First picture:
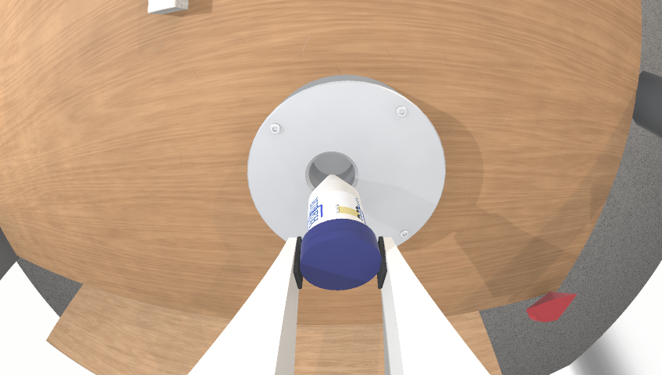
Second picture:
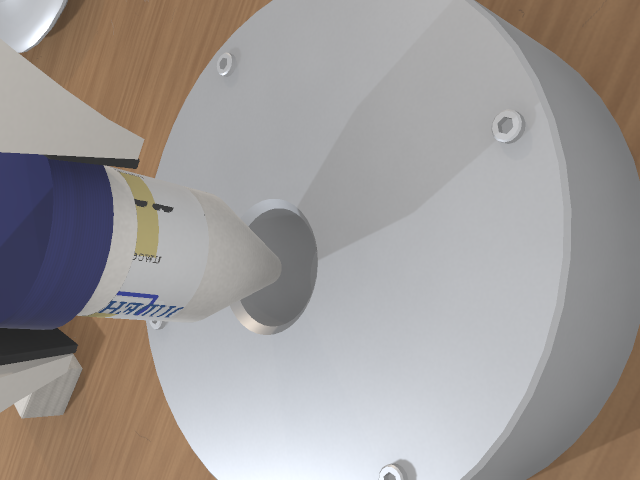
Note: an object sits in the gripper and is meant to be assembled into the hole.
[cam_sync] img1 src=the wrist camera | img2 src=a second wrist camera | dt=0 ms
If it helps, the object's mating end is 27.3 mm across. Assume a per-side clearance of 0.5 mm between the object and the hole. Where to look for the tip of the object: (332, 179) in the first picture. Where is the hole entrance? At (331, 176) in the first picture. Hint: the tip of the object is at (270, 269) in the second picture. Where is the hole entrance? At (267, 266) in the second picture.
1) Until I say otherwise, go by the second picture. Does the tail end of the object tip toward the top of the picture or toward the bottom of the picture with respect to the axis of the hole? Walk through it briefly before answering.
Tip at (270, 269)
50 mm back along its center line: (86, 239)
If it were straight, that would be at (72, 250)
The difference has a component of 11.9 px toward the top of the picture
At about 5.54 px/mm, that's 11.9 / 5.54 = 2.1 mm
Its tail end leans asin(2.1 / 50) = 2° that way, so its tip points toward the bottom of the picture
Answer: up
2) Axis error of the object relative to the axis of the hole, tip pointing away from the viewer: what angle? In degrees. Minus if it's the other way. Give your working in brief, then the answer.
If it were straight, the object would be seen about 47° from end-on
It's seen about 42° from end-on
Its tail end leans 47 - 42 = 5° toward the viewer, so its tip points away from the viewer
Answer: 5
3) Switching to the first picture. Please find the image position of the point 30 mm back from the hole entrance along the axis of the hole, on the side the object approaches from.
(330, 203)
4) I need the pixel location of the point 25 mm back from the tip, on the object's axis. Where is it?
(334, 204)
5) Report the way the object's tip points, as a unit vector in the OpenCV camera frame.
[-0.05, -0.54, 0.84]
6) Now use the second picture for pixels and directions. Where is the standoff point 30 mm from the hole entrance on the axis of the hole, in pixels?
(161, 255)
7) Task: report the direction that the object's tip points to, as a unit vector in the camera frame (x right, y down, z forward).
[0.60, 0.14, 0.78]
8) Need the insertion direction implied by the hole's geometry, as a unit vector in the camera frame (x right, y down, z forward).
[0.67, 0.10, 0.73]
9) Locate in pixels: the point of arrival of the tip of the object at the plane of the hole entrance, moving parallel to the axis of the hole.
(271, 269)
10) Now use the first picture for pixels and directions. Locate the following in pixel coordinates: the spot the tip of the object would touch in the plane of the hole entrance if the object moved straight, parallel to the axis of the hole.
(332, 178)
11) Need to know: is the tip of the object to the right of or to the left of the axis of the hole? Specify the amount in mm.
0.2 mm right
